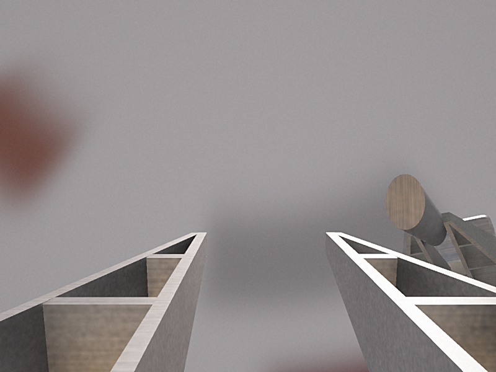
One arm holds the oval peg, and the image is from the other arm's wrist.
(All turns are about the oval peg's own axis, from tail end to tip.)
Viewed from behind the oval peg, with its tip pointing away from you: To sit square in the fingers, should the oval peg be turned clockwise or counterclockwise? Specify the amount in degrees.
11° clockwise
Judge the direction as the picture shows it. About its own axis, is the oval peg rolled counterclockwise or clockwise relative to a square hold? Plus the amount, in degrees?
11° clockwise
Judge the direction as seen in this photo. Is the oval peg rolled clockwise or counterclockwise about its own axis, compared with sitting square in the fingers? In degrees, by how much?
11° clockwise
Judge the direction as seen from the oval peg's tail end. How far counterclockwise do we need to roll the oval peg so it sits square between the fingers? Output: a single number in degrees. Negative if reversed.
-11
